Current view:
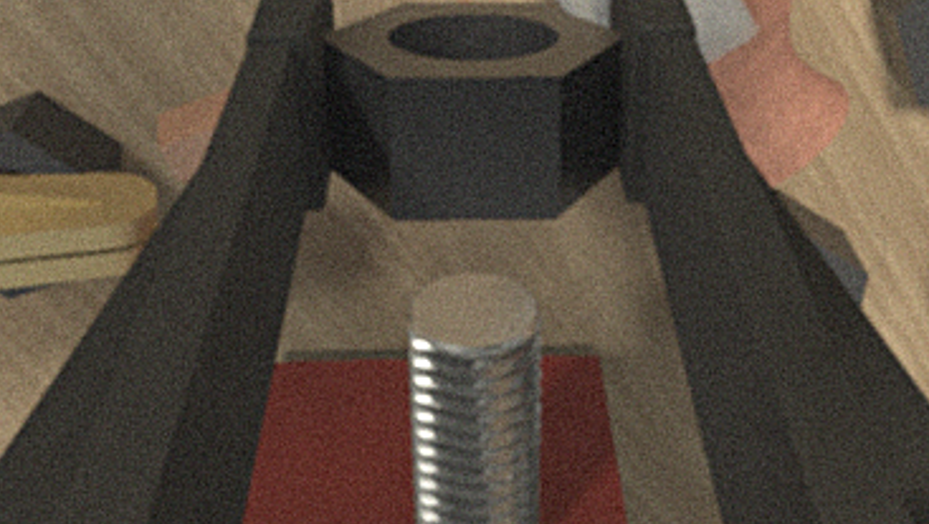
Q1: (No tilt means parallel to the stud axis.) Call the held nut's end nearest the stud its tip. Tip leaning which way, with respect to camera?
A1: Toward the camera.
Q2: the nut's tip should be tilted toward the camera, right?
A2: no
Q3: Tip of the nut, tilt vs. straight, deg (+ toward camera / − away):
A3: 6°
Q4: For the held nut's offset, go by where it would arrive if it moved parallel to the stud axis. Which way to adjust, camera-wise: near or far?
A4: Far.
